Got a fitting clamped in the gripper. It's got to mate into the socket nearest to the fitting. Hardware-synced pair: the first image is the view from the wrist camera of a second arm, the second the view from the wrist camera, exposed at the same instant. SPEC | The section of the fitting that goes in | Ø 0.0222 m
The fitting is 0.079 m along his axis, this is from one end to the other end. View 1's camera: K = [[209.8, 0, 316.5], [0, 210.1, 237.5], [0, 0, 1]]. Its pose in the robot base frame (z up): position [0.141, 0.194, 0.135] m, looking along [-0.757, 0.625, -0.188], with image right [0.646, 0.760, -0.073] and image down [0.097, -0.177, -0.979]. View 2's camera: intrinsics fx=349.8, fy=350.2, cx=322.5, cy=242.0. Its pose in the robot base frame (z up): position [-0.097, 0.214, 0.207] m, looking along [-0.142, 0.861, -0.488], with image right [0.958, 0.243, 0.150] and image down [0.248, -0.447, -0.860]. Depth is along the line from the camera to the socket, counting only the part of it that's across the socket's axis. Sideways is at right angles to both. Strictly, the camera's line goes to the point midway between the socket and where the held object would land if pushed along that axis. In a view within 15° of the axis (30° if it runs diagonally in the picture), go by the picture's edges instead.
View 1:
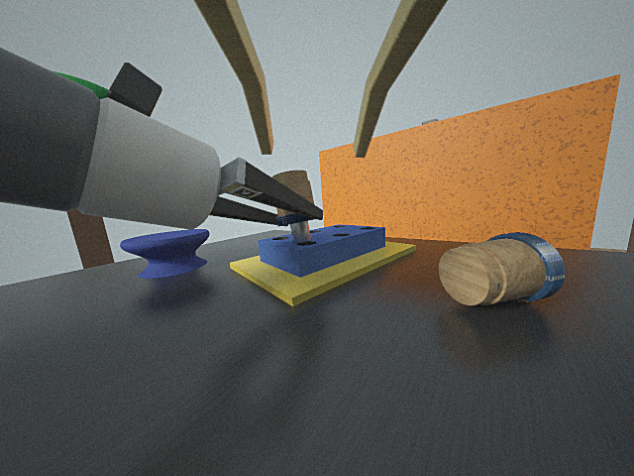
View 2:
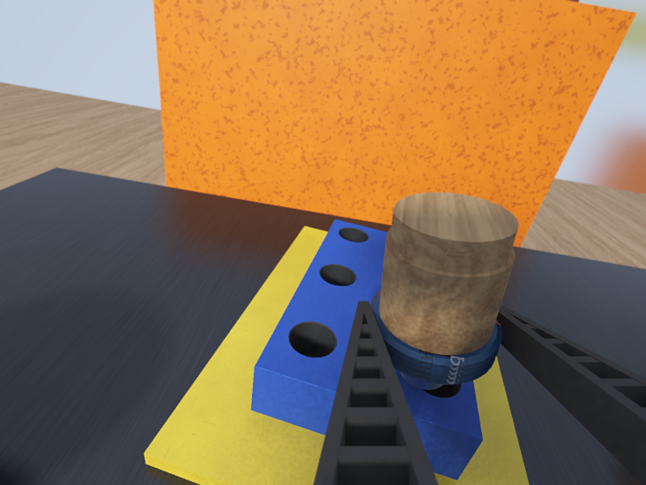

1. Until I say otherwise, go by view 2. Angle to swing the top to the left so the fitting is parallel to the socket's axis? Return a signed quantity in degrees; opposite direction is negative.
-7.6

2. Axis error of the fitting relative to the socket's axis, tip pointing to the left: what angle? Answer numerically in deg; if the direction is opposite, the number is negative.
-7.6

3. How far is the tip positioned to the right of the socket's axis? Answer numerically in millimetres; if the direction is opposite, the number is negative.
-6

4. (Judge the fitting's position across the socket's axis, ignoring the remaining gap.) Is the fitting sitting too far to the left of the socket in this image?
Yes
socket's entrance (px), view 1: [306, 243]
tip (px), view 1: [302, 241]
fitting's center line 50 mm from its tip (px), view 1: [294, 200]
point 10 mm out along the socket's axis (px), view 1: [305, 235]
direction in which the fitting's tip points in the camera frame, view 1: [0.19, 0.98, 0.09]
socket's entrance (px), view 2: [434, 375]
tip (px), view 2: [422, 370]
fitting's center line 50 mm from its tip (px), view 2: [439, 282]
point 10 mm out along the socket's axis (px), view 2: [441, 360]
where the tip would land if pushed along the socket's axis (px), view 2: [421, 372]
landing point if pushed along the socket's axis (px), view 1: [302, 242]
